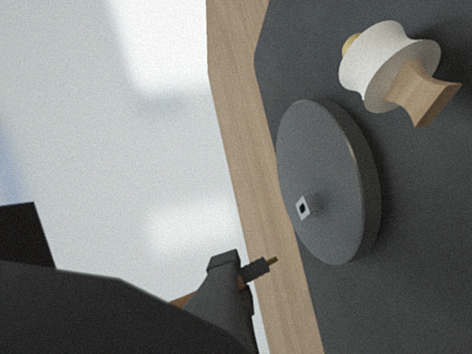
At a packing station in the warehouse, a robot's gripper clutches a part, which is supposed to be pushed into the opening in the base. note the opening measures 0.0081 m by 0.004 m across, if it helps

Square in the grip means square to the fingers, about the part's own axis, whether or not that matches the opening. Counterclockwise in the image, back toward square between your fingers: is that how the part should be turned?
No
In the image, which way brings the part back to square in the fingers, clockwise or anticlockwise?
clockwise
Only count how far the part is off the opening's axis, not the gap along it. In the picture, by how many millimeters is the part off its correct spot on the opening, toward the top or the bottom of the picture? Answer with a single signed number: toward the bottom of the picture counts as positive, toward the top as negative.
+22.7 mm
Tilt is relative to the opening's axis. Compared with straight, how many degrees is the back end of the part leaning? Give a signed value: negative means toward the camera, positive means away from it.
-7°
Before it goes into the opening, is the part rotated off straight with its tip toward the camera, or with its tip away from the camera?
It's rotated with its tip away from the camera.
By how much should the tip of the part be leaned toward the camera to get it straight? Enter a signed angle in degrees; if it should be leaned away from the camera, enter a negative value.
7°
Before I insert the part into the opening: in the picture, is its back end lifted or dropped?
Dropped
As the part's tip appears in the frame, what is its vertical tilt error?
Tip tilted up
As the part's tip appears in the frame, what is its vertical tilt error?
Tip tilted up
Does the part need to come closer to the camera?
Yes.
